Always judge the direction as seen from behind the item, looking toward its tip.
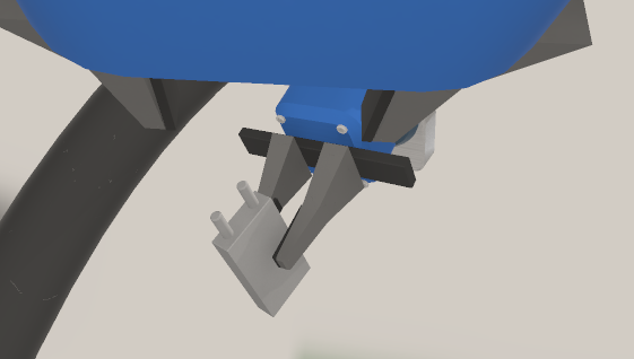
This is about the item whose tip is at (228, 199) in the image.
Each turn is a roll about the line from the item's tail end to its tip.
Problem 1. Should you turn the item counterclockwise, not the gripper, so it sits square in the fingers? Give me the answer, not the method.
no
